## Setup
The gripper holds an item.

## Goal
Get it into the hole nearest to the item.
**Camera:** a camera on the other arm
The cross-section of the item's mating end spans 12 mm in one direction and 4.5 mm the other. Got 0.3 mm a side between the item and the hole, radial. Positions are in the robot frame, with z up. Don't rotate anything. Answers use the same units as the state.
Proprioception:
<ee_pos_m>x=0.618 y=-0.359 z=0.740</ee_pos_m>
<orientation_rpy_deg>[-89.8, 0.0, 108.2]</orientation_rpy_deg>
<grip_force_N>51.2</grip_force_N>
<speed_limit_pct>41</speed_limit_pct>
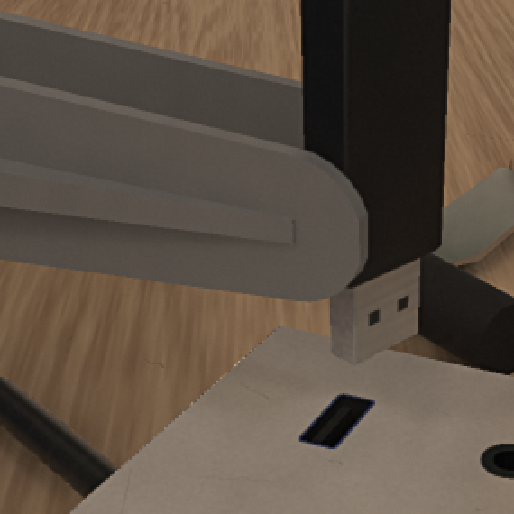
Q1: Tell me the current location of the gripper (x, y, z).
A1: x=0.618 y=-0.359 z=0.740

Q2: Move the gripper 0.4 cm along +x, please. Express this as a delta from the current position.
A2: x=0.004 y=0.000 z=0.000

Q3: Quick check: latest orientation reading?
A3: [-89.8, 0.0, 108.2]

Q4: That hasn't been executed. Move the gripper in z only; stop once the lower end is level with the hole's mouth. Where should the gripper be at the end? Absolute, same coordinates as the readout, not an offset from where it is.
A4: x=0.618 y=-0.359 z=0.727
